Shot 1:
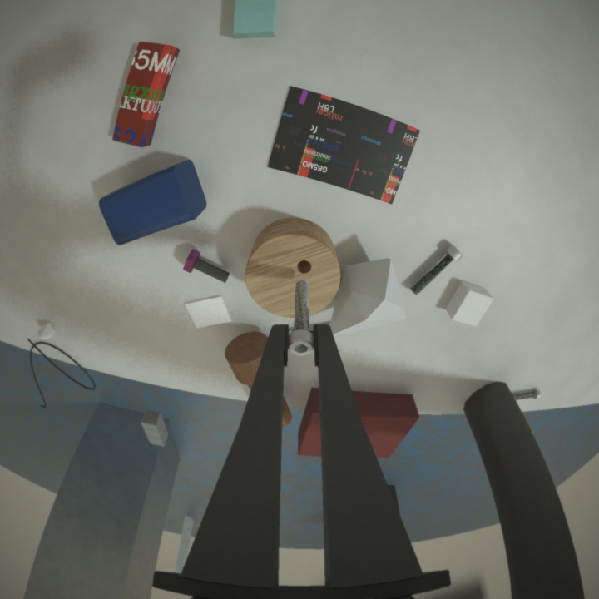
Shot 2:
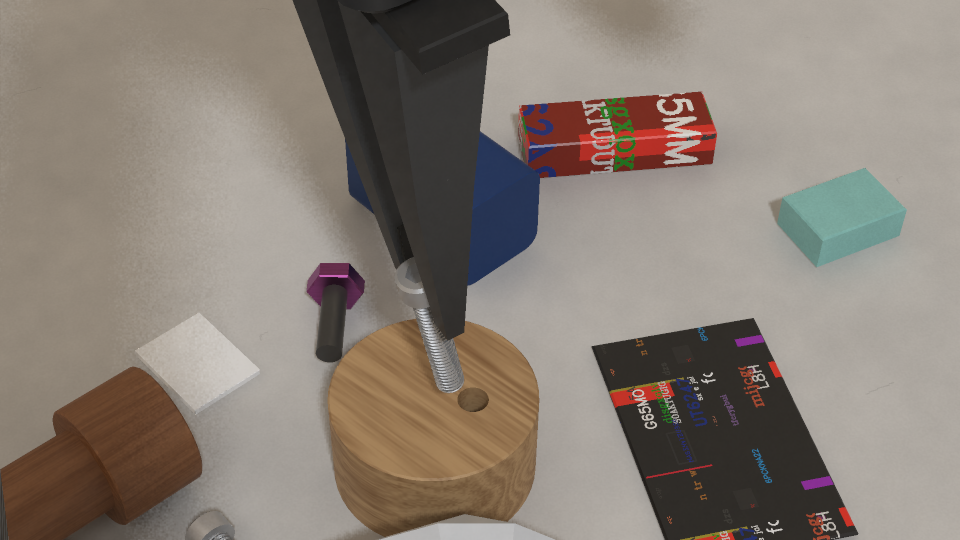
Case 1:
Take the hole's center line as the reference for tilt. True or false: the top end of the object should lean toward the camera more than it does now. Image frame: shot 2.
False
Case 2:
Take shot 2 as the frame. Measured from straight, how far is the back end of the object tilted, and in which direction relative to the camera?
4°, toward the camera
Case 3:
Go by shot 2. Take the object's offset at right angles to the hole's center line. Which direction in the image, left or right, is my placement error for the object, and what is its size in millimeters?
Left, 6.1 mm
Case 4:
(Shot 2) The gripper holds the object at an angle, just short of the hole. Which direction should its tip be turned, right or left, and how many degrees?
Left, 9 degrees
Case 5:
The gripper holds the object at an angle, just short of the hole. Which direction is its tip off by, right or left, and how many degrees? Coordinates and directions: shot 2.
Right, 9 degrees
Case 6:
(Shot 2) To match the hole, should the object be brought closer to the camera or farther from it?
Farther
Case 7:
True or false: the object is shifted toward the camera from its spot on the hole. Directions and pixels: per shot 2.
True
